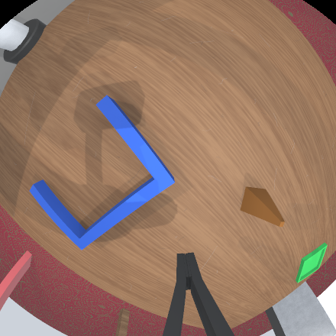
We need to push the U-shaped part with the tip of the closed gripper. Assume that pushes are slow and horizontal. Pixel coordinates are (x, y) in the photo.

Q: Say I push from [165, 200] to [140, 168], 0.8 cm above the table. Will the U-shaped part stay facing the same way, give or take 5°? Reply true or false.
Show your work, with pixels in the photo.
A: In the photo, it goes mostly up.
The center of mass is at [99, 194].
The push's line passes right of the center of mass.
Pushing up, right of the center of mass, turns it counterclockwise.
Answer: false
